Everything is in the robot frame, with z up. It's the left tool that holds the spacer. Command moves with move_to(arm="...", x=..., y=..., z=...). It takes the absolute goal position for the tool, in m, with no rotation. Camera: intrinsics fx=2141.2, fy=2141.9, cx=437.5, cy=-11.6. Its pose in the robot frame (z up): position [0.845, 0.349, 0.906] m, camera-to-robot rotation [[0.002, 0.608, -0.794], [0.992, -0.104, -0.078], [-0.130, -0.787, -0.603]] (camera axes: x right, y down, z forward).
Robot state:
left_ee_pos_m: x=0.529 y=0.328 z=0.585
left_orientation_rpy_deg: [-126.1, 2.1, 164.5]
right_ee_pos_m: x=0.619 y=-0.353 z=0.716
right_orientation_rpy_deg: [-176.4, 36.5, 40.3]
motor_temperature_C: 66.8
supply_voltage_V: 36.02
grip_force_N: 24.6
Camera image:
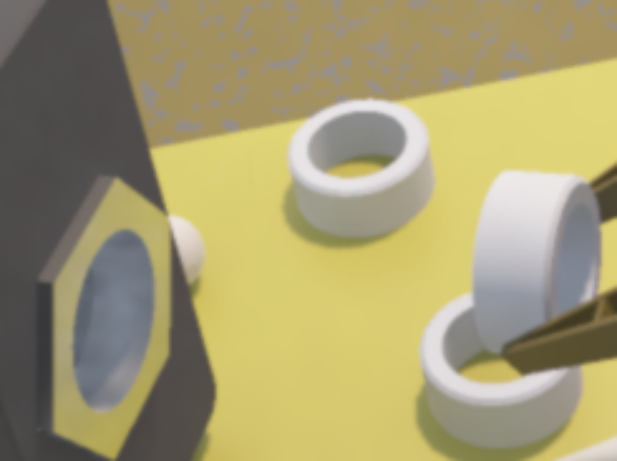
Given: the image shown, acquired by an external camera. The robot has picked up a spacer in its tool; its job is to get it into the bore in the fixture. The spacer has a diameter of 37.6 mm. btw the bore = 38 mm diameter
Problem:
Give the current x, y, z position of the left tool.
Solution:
x=0.529 y=0.328 z=0.585
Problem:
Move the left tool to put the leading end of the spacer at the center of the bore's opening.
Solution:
move_to(arm="left", x=0.535, y=0.247, z=0.585)
